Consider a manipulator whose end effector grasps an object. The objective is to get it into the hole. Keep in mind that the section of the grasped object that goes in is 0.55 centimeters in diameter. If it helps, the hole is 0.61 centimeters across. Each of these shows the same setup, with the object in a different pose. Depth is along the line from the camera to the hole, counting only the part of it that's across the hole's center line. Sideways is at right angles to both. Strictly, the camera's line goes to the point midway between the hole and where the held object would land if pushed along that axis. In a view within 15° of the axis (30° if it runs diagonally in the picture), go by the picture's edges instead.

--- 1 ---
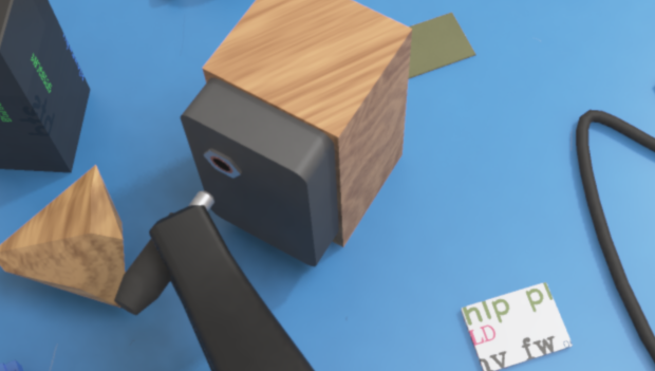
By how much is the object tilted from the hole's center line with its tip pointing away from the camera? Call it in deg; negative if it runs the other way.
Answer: 0
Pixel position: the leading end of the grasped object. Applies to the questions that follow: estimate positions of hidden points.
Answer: (207, 195)

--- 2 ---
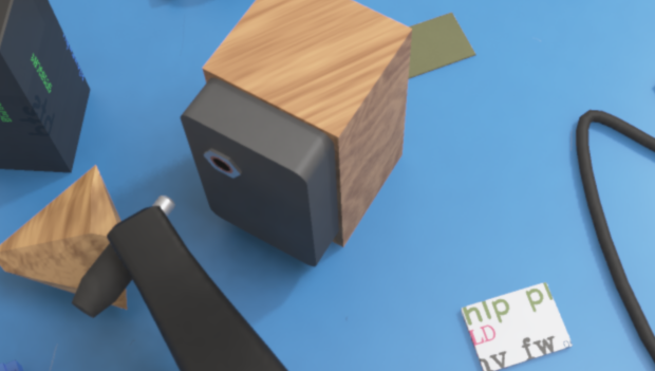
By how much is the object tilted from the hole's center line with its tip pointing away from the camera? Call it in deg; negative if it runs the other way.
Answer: -1
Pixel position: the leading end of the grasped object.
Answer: (168, 199)

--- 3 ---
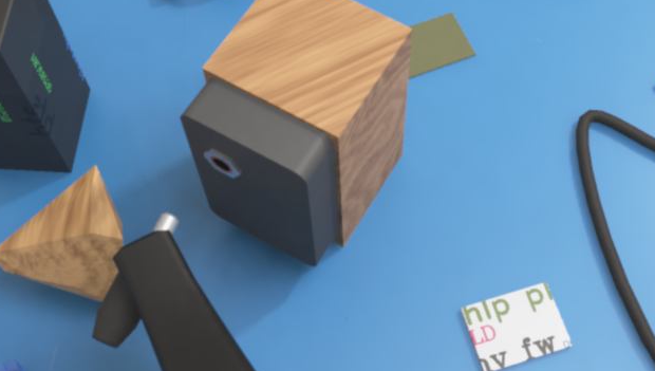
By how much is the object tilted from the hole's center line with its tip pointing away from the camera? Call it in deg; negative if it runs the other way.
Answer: -1
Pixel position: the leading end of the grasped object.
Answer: (171, 216)

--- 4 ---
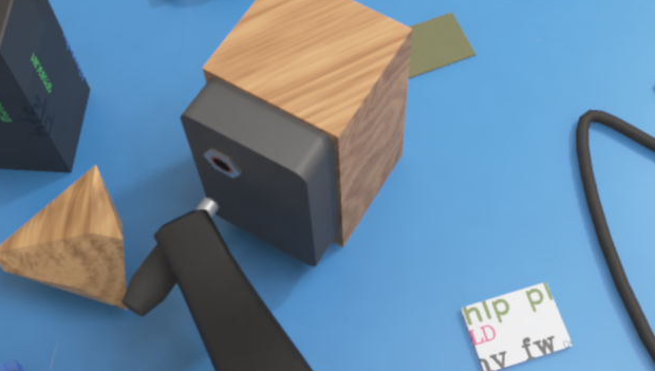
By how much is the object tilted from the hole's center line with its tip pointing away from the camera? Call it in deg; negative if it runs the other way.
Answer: 0
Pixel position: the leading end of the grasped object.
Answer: (212, 201)

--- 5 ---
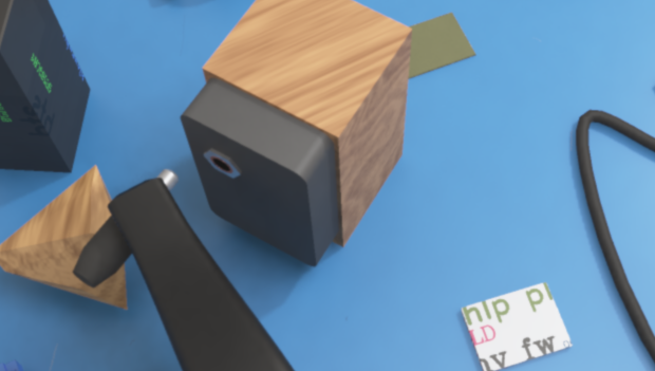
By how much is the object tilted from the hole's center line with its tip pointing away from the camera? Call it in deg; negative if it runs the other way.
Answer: 0
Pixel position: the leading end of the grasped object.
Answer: (172, 173)

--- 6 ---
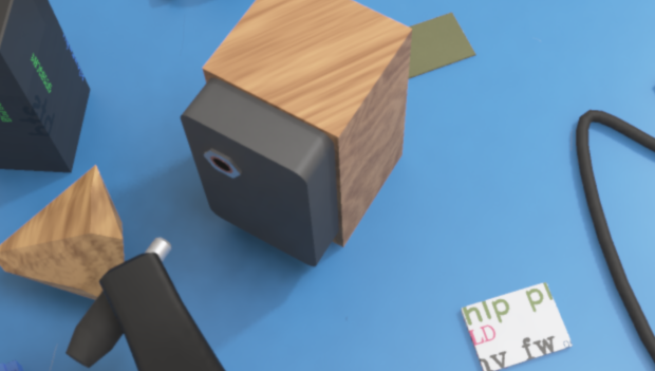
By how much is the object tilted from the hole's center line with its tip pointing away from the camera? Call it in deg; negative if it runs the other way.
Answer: 0
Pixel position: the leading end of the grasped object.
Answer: (165, 241)

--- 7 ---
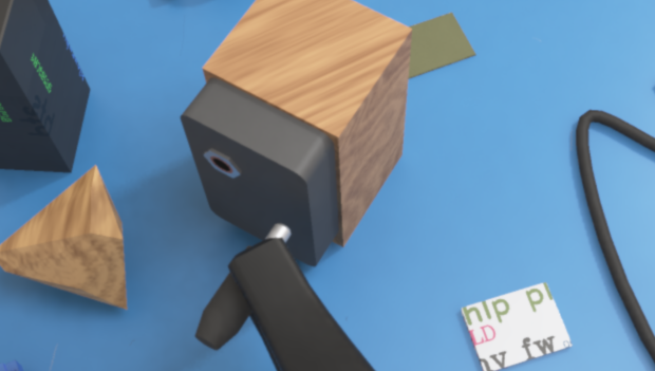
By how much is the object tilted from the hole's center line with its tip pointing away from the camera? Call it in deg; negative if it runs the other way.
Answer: 0
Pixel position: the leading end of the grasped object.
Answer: (284, 227)

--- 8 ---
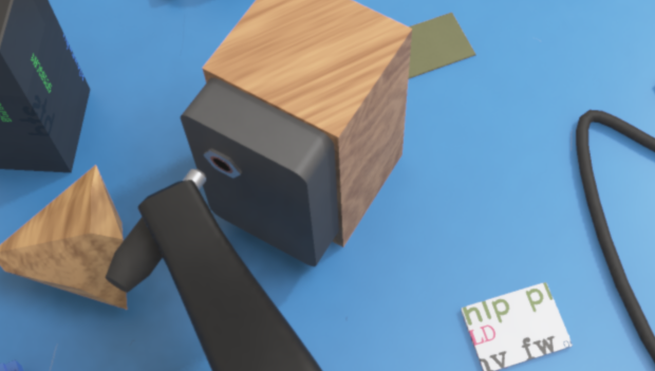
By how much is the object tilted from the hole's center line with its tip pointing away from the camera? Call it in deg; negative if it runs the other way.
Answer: 0
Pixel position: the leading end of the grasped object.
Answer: (199, 173)
